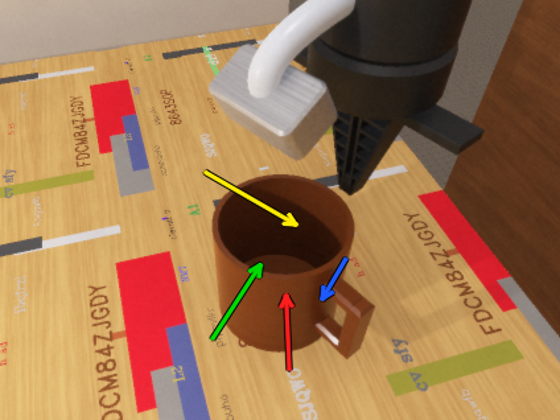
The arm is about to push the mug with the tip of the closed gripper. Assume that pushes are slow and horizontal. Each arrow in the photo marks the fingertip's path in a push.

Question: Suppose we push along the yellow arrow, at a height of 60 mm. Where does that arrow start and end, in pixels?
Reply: From [205, 172] to [295, 224]

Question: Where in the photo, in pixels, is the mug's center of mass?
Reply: [285, 276]

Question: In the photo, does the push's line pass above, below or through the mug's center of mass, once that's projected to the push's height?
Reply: Above it

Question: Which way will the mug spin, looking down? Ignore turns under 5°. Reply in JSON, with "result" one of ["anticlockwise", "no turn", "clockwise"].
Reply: {"result": "clockwise"}
